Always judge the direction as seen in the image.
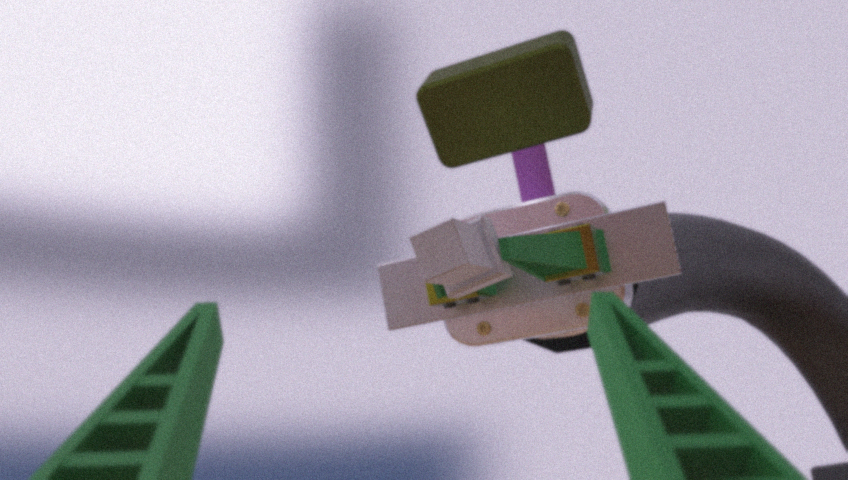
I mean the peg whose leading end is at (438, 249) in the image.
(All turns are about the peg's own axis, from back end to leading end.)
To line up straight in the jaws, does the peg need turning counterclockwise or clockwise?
Clockwise
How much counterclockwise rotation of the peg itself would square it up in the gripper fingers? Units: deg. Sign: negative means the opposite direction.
-10
